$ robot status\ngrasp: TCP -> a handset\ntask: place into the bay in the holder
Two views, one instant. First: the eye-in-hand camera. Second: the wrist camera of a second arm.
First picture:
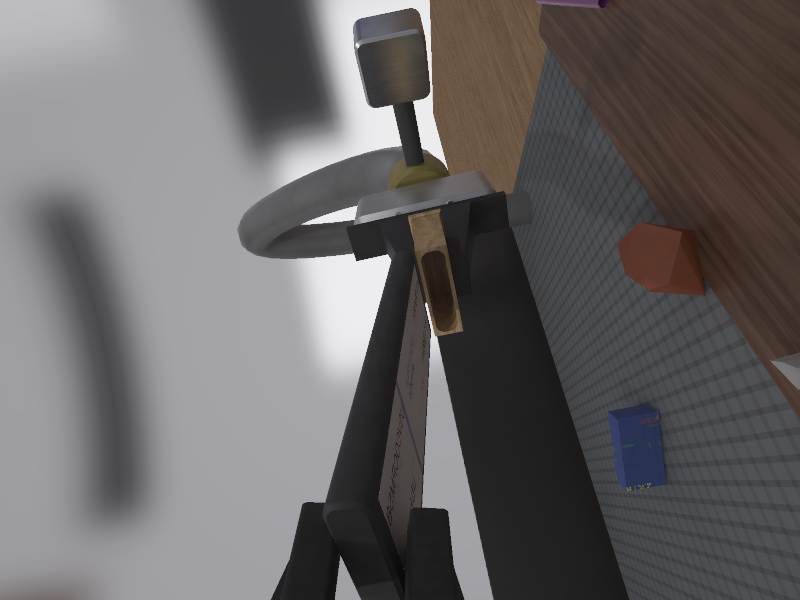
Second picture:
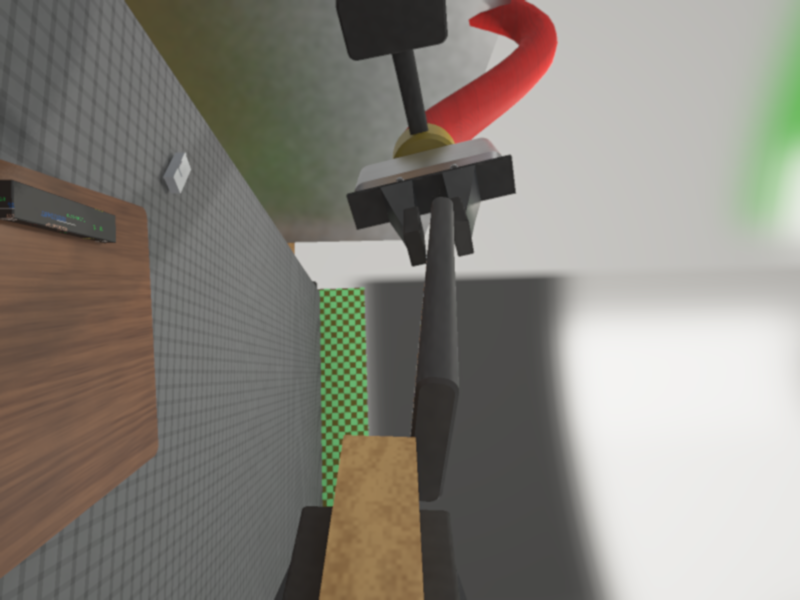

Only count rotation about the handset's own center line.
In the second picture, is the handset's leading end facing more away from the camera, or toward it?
toward

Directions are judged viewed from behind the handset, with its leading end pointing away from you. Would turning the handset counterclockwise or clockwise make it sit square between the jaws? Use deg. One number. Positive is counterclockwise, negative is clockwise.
-17

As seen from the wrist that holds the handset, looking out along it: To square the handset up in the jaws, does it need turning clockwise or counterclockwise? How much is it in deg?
clockwise, 17 deg

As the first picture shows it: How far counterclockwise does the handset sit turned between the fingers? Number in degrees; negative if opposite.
+17
